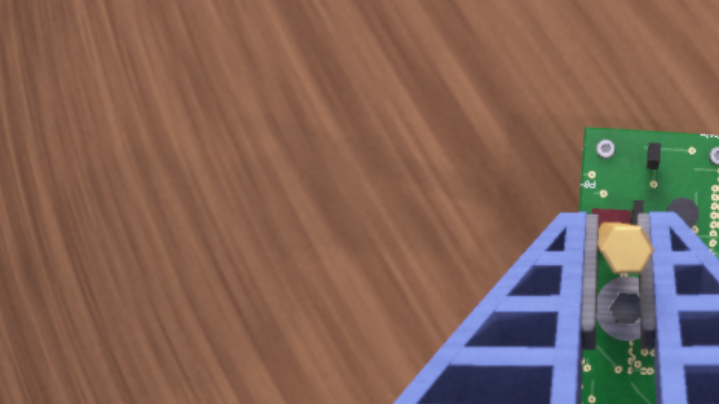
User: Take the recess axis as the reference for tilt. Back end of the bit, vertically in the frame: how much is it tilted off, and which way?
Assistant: 8.3°, down
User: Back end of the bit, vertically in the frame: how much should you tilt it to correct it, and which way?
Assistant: 8.3°, up
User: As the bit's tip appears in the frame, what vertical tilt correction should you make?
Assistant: Tip tilted down
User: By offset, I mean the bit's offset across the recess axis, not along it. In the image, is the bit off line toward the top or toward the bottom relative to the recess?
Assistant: Toward the top
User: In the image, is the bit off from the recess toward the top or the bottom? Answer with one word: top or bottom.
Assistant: top
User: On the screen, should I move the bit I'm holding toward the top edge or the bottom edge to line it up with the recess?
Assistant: bottom
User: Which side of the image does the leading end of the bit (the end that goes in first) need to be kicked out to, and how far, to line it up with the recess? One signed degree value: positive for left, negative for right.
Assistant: -2.8°
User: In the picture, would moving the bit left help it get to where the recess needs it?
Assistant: No
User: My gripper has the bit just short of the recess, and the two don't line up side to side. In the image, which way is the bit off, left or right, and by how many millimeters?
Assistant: Left, 3.7 mm
